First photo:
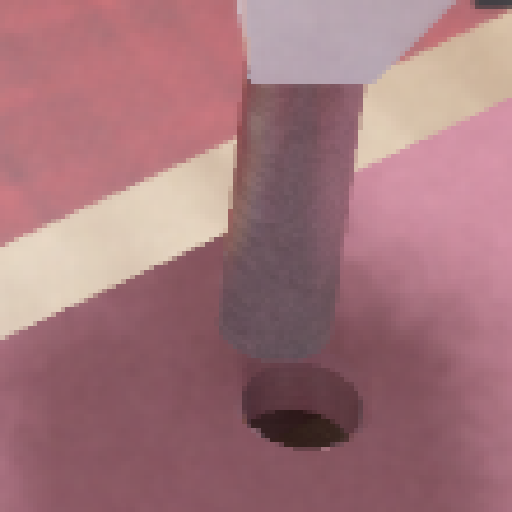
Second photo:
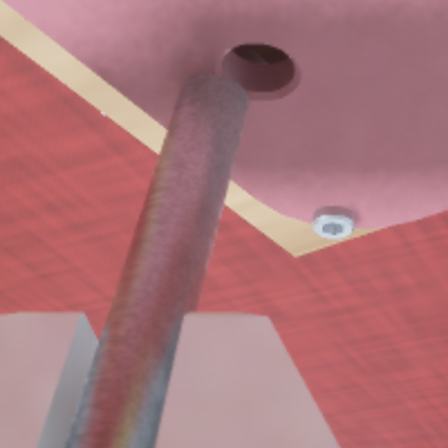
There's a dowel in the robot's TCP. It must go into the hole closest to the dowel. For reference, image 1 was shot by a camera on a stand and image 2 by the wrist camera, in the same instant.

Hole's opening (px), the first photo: (303, 397)
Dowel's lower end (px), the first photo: (274, 325)
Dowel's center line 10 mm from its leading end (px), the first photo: (292, 183)
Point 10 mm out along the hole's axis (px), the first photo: (323, 268)
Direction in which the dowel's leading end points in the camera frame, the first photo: [-0.04, 0.71, 0.70]
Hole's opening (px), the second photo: (258, 73)
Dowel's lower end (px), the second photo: (215, 96)
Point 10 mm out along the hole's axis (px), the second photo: (248, 156)
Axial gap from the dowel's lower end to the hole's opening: 2 mm
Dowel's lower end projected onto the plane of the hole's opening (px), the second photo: (217, 82)
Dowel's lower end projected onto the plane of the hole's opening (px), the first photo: (271, 348)
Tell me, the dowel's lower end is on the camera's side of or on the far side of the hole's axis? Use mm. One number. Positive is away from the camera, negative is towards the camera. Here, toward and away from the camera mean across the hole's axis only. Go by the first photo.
+4
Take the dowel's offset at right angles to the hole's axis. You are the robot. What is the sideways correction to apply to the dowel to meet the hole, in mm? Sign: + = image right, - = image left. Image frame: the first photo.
+2 mm
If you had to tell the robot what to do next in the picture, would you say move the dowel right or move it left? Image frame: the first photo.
I'd say move it right.
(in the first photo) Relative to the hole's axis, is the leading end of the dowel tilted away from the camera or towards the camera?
Towards
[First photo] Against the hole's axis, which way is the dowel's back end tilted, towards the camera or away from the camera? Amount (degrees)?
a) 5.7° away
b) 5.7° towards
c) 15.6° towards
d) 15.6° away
a
